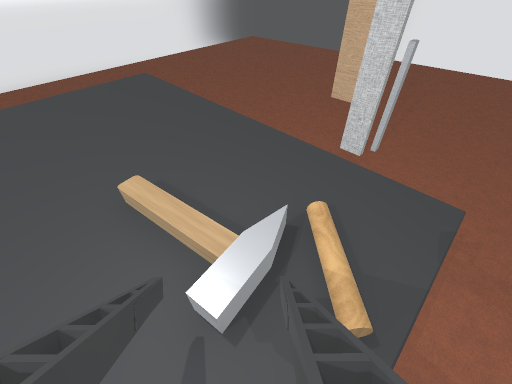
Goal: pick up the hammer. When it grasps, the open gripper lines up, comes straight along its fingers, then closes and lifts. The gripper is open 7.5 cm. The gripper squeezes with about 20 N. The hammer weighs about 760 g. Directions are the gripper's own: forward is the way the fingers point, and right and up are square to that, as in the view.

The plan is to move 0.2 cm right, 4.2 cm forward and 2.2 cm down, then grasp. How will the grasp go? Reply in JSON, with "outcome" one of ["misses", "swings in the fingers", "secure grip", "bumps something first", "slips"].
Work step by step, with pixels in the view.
Open fingertips: [187, 290] and [278, 289]
Their height above the table: 1.1 cm
Way in: clear.
The fingers overlap it by 3.4 cm from their tips.
Width at the pads: 4.4 cm
Once gripped, the pads press on it about 10° from head-on.
Weight: about 760 g
Center of mass: [237, 260]
That's more twist than the pads can resist.
Answer: {"outcome": "swings in the fingers"}

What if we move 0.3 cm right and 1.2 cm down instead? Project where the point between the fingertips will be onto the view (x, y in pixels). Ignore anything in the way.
[226, 305]

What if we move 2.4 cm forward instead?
[226, 272]
